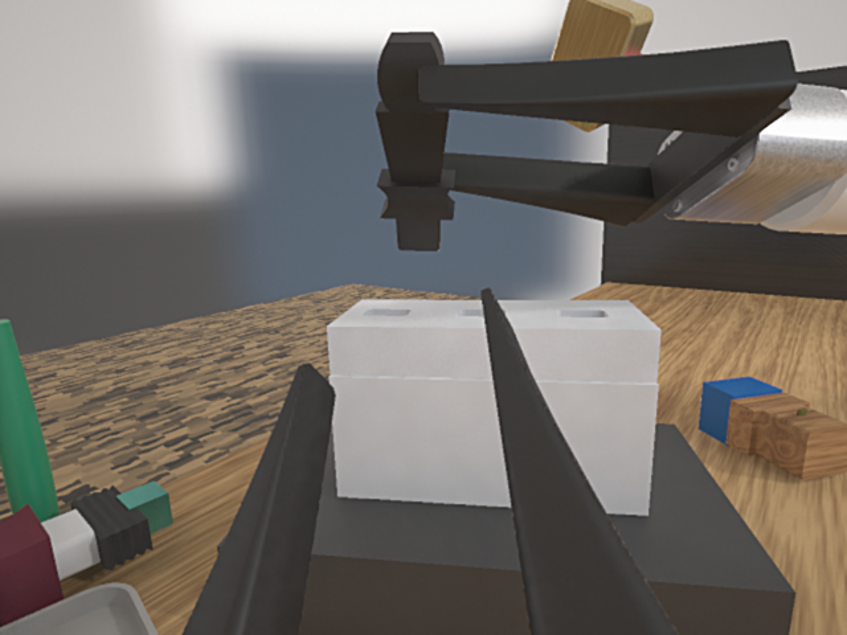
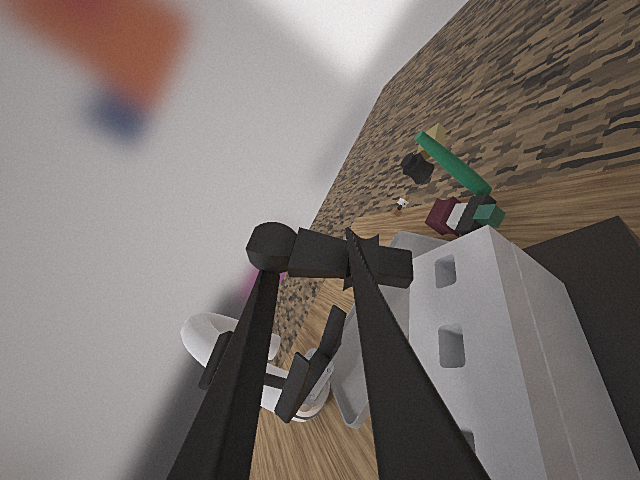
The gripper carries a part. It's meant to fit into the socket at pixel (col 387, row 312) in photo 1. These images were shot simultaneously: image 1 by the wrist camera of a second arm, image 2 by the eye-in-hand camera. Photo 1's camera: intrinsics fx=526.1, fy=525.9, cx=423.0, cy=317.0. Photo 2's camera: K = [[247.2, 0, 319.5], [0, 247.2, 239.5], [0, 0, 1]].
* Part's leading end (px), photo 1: (419, 244)
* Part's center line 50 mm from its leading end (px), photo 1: (414, 136)
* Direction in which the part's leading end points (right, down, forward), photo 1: [0.03, 0.72, 0.69]
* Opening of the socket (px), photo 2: (444, 271)
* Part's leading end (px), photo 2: (409, 269)
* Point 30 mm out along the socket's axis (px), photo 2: (409, 247)
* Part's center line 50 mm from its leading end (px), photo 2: (314, 254)
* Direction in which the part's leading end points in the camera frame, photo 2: [0.99, 0.15, -0.07]
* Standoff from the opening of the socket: 31.0 mm
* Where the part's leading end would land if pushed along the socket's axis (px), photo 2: (449, 294)
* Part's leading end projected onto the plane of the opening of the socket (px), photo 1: (421, 311)
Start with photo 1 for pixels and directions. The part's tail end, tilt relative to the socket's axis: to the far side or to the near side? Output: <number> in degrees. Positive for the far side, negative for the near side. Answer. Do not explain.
-30.1
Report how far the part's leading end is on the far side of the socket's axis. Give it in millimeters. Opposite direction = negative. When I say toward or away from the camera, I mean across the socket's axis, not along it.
-1.6
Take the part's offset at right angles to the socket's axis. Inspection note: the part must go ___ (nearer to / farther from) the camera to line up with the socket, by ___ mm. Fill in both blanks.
Farther from, 1.6 mm
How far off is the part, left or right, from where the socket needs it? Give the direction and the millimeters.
15.8 mm right
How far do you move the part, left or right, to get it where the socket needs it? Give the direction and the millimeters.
15.8 mm left
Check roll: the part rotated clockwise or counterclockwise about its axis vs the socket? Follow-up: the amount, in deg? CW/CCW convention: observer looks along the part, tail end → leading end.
Counterclockwise, 2.3 degrees
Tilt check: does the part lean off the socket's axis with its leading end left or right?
Right
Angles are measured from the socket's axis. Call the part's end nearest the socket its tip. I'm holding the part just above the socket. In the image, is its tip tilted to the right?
Yes
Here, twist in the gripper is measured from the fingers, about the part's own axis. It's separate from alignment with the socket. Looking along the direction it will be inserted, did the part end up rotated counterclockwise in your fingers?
No
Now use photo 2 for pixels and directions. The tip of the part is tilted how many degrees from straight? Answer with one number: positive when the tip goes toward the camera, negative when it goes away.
+18.7°
